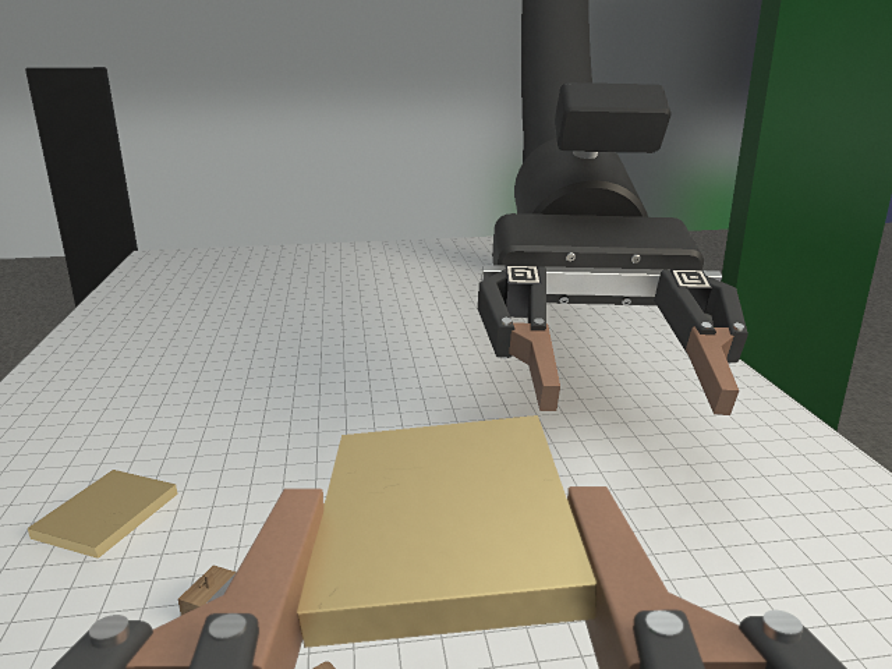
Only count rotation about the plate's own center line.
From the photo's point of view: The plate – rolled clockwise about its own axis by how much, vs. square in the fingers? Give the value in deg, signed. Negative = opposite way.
-5
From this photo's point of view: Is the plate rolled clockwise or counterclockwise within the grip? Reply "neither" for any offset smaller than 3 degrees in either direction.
counterclockwise
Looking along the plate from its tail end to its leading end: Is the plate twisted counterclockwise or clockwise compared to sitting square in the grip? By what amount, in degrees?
counterclockwise, 5 degrees
